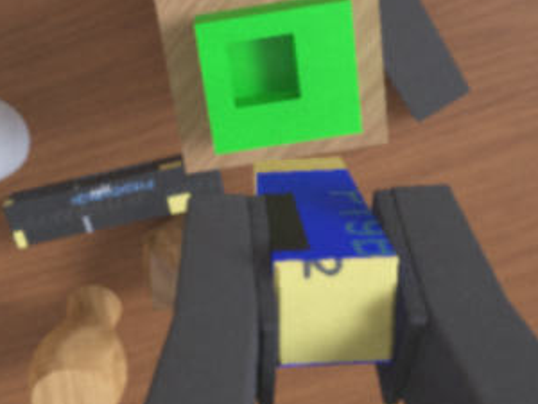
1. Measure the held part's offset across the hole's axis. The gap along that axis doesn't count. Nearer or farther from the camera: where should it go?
nearer
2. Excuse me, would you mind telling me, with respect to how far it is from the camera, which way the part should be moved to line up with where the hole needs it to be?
Nearer the camera
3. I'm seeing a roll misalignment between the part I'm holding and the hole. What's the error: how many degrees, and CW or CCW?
6° CW
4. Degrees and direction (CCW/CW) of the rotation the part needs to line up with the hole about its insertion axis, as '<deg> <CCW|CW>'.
6 CCW
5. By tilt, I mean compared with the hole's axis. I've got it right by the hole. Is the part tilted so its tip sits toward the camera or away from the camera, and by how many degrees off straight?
Tip away from the camera, 3°
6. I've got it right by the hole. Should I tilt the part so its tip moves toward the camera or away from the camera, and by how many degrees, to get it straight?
Tip toward the camera, 3°
